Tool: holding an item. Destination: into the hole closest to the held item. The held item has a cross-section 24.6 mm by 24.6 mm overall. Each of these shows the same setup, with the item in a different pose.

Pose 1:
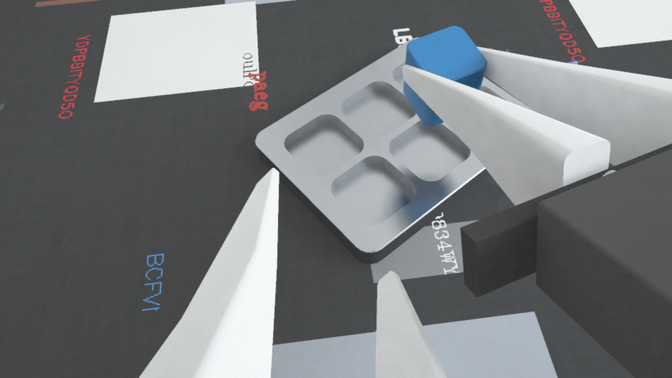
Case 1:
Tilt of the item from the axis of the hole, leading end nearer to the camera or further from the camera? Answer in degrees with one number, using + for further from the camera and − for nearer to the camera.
7

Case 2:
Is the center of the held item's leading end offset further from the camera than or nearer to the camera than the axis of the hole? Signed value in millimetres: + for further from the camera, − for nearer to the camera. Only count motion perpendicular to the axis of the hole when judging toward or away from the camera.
2.5

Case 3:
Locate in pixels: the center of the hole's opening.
(429, 148)

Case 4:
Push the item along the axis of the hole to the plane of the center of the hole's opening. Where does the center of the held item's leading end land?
(431, 144)

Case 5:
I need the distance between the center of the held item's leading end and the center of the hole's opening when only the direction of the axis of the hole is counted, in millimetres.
30.5

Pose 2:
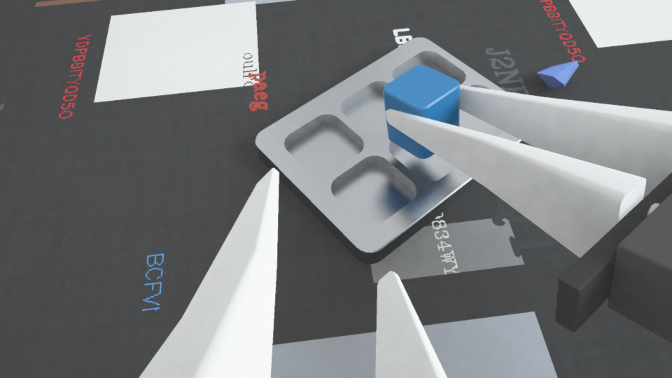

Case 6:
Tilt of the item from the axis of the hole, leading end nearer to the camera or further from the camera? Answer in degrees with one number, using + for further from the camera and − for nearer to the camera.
-8

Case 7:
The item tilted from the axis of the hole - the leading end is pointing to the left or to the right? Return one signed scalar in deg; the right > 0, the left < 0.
9

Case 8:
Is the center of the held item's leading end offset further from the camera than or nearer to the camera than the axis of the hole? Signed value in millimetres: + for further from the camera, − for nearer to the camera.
-4.0

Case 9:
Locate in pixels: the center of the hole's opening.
(429, 148)

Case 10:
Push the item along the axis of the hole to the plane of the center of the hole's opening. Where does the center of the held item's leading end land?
(421, 154)

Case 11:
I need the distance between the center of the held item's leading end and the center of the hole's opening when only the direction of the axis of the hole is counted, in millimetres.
12.7

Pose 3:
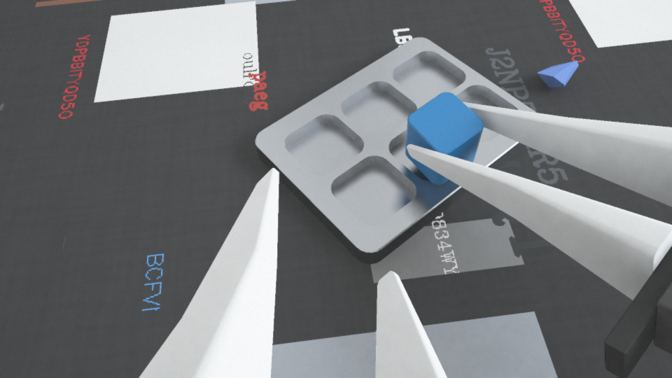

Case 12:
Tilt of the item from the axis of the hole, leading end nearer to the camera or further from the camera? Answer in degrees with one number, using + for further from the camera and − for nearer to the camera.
8

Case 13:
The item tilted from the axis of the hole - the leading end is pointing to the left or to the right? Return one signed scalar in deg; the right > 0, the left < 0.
1

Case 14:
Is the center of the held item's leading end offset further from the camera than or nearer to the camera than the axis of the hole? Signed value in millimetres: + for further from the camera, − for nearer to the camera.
-4.9

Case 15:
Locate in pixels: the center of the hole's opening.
(429, 148)

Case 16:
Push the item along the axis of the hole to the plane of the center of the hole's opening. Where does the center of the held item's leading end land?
(439, 158)

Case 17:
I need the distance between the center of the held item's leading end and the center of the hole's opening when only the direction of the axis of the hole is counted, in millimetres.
2.2

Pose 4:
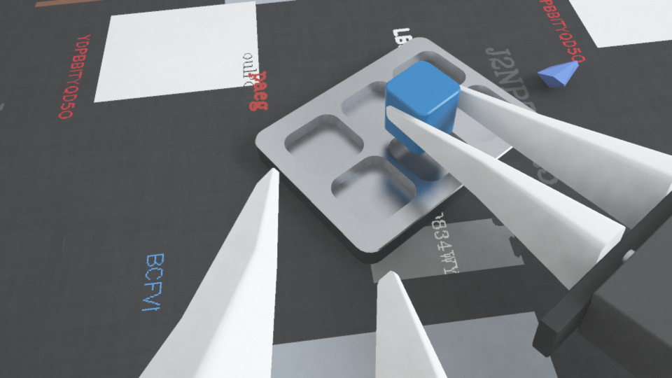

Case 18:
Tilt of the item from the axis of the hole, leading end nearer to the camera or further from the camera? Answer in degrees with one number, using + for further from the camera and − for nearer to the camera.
3

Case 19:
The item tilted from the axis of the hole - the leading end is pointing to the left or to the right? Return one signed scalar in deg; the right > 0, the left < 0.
1

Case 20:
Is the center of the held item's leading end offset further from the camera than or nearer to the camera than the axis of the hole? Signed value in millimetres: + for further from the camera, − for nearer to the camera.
4.7

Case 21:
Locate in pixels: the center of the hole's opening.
(429, 148)

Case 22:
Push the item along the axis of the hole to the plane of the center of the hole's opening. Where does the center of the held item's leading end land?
(417, 139)

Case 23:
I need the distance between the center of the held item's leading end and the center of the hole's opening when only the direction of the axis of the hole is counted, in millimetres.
8.2

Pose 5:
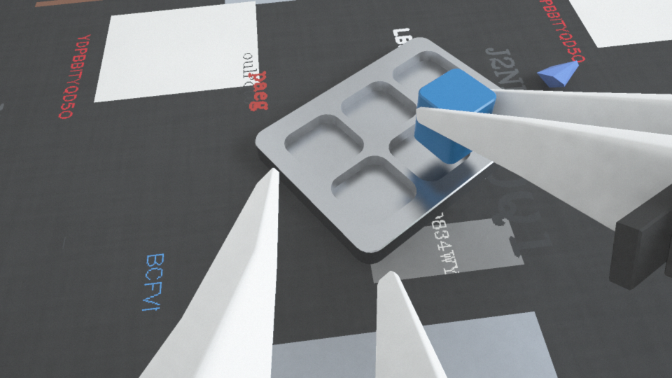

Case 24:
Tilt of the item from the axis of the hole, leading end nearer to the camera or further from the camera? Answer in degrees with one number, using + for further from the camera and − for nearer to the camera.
-1

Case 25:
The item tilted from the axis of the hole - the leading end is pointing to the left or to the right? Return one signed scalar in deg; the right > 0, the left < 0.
1

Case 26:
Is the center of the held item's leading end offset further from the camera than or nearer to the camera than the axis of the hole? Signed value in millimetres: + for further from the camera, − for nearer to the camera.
-1.3

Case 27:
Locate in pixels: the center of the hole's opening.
(429, 148)

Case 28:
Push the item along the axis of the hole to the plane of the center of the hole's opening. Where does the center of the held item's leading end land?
(446, 153)

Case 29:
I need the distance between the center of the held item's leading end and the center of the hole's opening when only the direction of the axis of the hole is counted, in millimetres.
11.0

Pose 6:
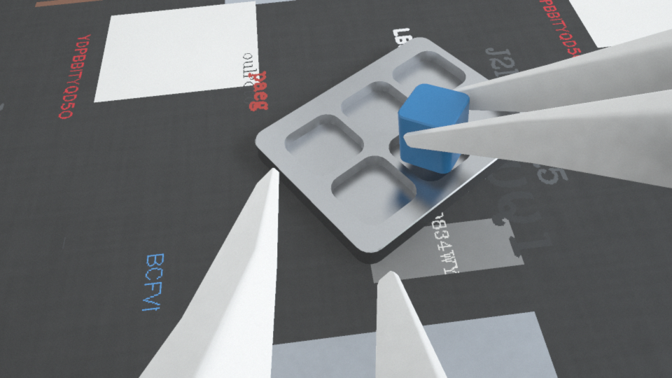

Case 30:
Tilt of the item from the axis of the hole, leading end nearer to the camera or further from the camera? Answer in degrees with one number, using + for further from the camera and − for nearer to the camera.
-5

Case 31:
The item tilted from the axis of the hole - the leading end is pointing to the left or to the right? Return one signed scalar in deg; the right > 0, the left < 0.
6

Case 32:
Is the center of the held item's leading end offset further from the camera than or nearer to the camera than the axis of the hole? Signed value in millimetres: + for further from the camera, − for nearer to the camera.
-4.4

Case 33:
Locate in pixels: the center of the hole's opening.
(429, 148)

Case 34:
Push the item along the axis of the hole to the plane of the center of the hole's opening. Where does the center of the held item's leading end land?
(432, 156)

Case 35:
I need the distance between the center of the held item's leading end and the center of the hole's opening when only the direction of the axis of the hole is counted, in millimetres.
4.3

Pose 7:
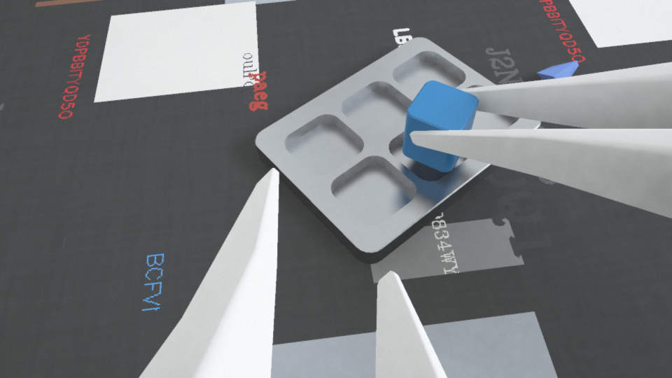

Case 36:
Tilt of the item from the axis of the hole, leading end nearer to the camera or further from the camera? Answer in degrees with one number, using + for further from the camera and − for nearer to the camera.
0

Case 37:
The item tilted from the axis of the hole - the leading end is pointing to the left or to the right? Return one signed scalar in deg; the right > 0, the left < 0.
-1

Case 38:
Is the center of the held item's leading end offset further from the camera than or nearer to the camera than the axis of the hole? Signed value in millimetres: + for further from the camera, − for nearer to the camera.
-1.8

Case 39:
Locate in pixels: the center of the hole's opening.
(429, 148)

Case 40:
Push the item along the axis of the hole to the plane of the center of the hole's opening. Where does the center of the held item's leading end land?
(434, 152)

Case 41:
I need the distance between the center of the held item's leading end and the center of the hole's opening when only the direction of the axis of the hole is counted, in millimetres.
4.1

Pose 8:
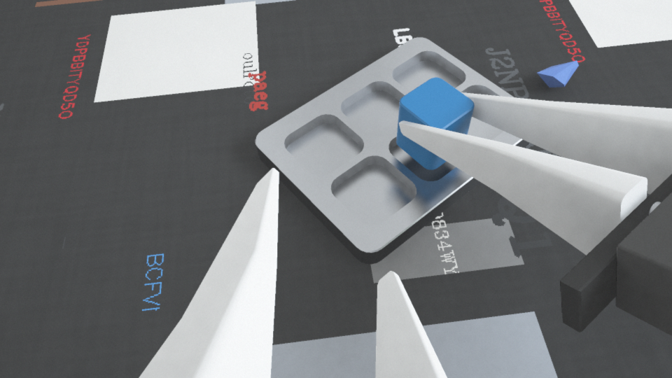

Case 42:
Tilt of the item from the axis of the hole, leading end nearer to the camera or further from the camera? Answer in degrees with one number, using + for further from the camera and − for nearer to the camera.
0

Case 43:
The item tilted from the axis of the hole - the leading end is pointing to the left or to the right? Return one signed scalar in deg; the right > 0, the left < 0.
0

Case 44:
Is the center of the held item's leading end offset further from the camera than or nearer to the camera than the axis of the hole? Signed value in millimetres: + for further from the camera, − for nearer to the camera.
0.0

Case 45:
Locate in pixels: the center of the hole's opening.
(429, 148)

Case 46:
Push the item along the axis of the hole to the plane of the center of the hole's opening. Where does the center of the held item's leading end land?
(429, 148)

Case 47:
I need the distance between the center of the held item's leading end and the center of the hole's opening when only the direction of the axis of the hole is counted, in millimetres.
3.5
